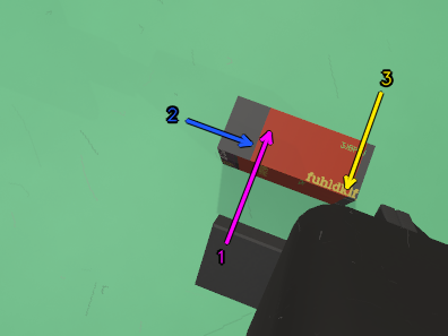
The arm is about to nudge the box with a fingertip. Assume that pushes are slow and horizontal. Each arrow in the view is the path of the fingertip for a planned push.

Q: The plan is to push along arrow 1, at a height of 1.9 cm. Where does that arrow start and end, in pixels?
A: From [226, 242] to [269, 132]

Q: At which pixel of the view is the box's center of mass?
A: [292, 155]

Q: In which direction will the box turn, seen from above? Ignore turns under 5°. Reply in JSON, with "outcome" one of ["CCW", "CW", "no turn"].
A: {"outcome": "CW"}
